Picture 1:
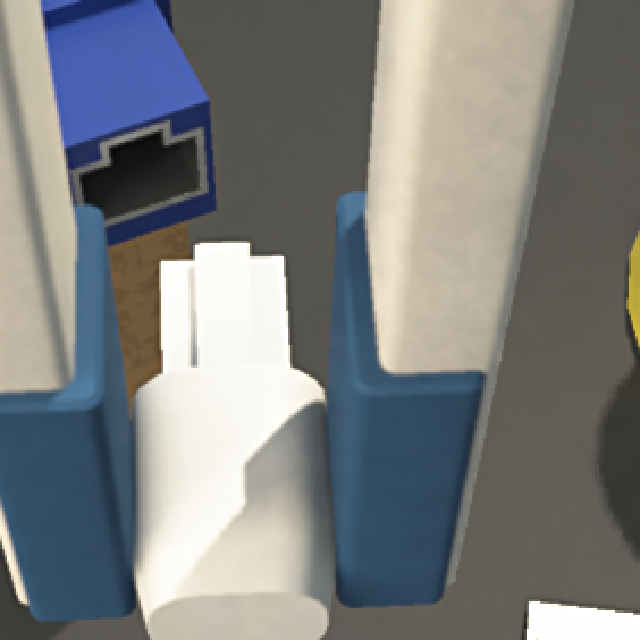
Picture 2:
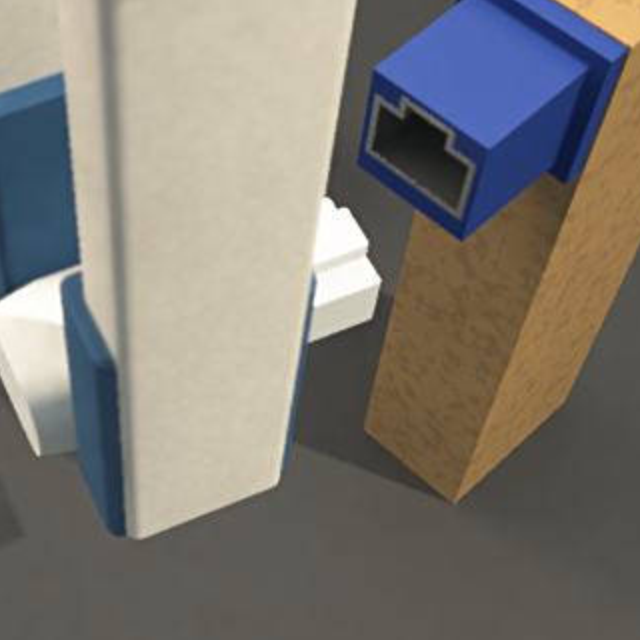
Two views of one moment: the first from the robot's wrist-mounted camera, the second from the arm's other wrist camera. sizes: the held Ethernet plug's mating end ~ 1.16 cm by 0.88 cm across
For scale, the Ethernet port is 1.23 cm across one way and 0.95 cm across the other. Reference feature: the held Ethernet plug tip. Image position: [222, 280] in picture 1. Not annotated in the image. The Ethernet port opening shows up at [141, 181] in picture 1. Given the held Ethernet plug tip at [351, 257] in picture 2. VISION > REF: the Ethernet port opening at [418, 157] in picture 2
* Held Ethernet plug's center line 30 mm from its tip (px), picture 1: [234, 544]
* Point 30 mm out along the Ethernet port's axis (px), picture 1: [255, 405]
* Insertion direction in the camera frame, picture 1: [-0.36, -0.82, 0.45]
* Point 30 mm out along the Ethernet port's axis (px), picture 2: [218, 318]
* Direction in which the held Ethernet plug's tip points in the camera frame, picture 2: [0.92, -0.36, 0.14]
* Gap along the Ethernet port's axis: 13.6 mm
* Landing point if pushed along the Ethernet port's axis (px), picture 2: [439, 186]
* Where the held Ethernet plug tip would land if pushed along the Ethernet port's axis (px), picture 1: [173, 185]
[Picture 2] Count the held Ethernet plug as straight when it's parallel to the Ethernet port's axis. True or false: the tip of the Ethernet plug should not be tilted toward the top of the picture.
False
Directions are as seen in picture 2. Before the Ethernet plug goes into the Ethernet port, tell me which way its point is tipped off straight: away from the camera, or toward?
Toward
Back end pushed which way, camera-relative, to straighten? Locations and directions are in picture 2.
Toward the camera.
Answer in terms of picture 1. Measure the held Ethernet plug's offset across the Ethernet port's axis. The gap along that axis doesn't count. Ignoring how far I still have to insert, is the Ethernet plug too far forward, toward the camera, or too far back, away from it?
It's too far back.
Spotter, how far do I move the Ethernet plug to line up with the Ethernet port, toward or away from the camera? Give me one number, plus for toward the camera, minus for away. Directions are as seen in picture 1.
+2.7 mm
